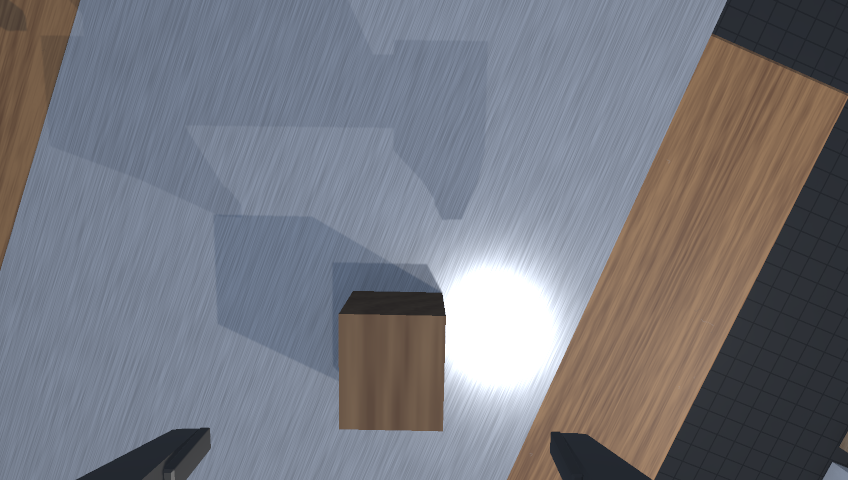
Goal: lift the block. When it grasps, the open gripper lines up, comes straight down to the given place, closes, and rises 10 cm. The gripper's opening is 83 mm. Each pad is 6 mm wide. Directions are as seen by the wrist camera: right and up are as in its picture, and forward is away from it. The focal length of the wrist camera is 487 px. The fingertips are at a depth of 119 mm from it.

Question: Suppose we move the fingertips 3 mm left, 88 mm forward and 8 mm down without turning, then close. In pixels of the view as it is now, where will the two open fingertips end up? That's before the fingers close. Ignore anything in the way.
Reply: (294, 373) and (489, 375)

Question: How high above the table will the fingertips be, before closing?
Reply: 37 mm

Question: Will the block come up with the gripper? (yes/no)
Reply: yes

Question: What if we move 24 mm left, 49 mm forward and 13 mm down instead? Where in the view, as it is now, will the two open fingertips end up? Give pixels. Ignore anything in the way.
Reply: (203, 416) and (444, 419)
